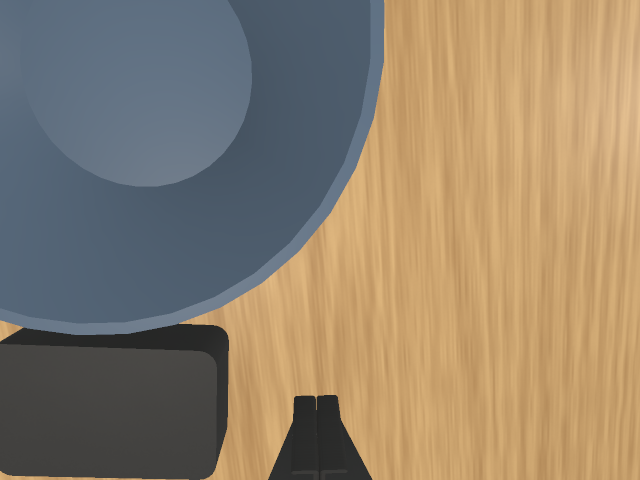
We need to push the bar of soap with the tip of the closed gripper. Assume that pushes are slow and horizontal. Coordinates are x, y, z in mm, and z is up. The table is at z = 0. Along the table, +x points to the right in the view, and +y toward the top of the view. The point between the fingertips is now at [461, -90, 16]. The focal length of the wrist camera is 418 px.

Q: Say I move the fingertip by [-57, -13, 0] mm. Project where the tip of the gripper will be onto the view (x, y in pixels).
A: [167, 441]

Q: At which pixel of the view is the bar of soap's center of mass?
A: [118, 396]

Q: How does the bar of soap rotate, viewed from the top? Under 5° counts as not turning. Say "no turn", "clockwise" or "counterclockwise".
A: clockwise

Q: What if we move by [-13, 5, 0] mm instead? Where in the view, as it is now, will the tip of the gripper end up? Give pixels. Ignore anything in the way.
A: [280, 398]

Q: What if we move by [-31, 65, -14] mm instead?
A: [233, 235]
